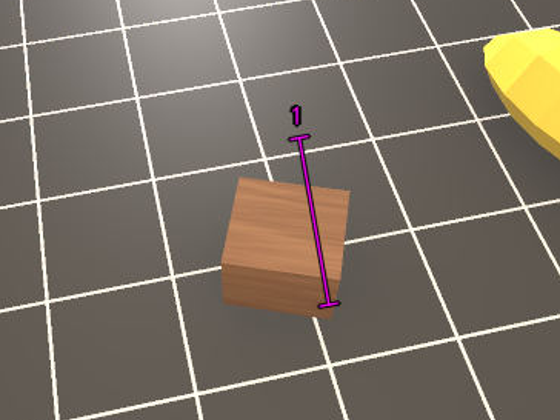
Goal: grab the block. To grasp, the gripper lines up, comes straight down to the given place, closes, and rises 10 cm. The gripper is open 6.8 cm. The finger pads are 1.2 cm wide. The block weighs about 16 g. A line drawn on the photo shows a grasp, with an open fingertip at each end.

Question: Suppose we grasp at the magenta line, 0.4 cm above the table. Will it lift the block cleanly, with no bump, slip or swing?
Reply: No
